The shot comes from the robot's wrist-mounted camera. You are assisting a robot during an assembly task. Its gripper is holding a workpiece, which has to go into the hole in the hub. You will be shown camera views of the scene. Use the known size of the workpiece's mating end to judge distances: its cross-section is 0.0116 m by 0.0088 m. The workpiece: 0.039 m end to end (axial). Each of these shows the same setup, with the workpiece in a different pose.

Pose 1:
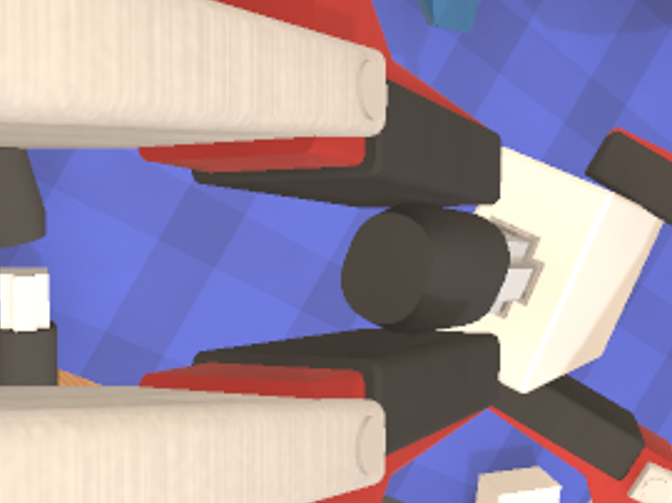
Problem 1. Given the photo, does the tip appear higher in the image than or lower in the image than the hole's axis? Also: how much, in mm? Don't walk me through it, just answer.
0 mm
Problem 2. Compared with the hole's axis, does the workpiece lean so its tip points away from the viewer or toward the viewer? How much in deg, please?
0 degrees
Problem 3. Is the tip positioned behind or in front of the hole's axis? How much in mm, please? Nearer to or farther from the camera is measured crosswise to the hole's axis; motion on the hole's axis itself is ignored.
0 mm
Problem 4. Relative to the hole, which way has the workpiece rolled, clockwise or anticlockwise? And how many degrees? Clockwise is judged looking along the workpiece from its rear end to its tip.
0 degrees
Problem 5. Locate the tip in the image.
[495, 269]
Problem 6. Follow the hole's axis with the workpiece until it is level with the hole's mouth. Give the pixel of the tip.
[498, 269]
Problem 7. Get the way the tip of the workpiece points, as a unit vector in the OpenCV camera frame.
[0.37, -0.02, 0.93]
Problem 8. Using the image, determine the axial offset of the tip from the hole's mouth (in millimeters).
2 mm

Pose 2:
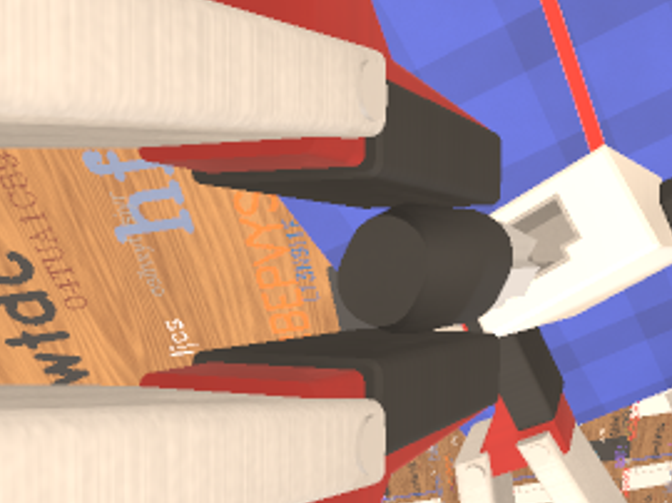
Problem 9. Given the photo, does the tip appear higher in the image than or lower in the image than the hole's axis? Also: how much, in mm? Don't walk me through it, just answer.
Lower, 5 mm
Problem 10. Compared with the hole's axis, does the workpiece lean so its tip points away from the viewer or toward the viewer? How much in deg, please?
Toward, 1 degree
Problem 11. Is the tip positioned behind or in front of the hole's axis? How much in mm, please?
0 mm
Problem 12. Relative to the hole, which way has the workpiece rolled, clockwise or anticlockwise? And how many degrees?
Anticlockwise, 33 degrees
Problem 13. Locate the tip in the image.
[502, 263]
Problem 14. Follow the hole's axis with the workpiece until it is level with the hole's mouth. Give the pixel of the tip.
[531, 263]
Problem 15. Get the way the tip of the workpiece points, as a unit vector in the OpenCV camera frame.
[0.41, -0.05, 0.91]
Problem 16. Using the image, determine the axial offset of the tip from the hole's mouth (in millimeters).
16 mm

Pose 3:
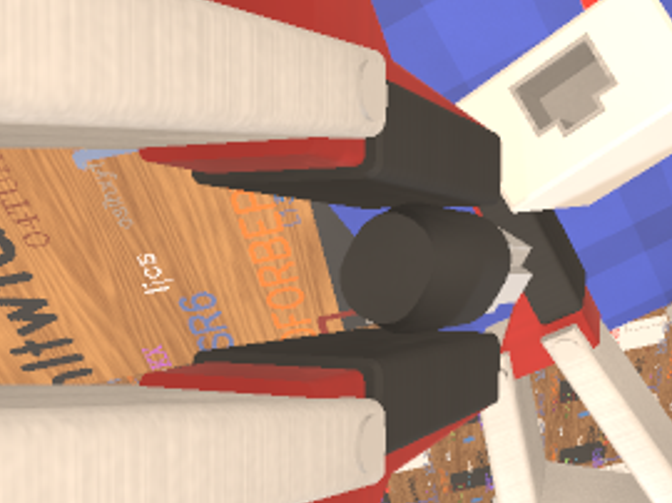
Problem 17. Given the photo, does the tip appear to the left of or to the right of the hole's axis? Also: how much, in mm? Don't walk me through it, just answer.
Left, 10 mm
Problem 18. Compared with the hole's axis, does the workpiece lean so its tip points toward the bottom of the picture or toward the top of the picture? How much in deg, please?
Down, 5 degrees
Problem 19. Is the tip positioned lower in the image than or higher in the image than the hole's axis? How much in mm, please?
Lower, 27 mm
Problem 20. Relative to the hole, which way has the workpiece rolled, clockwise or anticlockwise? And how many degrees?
Anticlockwise, 28 degrees
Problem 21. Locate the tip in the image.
[495, 269]
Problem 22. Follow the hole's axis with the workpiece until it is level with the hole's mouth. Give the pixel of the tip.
[496, 268]
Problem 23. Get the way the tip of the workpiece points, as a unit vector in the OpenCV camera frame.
[0.37, -0.03, 0.93]
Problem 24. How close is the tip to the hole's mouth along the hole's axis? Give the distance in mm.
Can't tell exactly from nearly end-on: about 0 to 11 mm. A side view would settle it.
